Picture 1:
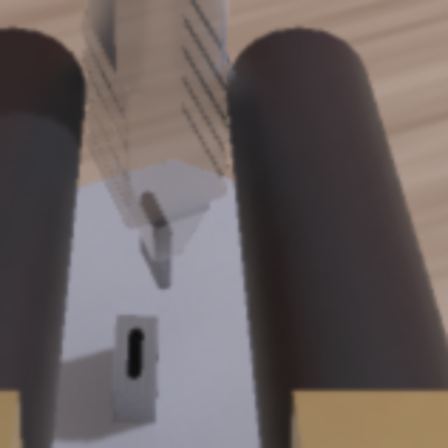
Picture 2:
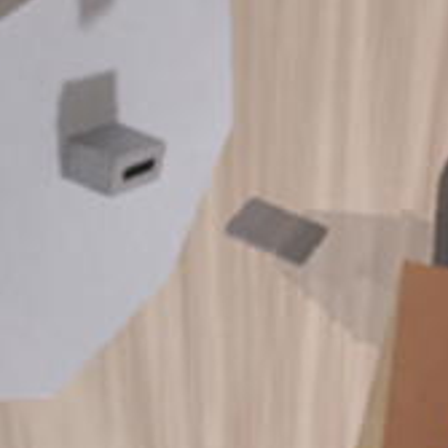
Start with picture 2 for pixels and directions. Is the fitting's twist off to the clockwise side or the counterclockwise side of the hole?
counterclockwise
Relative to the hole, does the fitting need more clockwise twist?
Yes.
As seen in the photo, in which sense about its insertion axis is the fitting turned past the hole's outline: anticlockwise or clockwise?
anticlockwise
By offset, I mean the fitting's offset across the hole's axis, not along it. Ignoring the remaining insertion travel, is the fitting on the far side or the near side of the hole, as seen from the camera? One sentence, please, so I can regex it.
It is on the far side.
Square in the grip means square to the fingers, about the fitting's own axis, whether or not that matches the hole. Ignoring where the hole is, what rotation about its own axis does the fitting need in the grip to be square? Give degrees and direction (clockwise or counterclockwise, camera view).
23° clockwise
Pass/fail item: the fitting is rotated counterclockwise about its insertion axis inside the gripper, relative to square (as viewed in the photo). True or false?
True
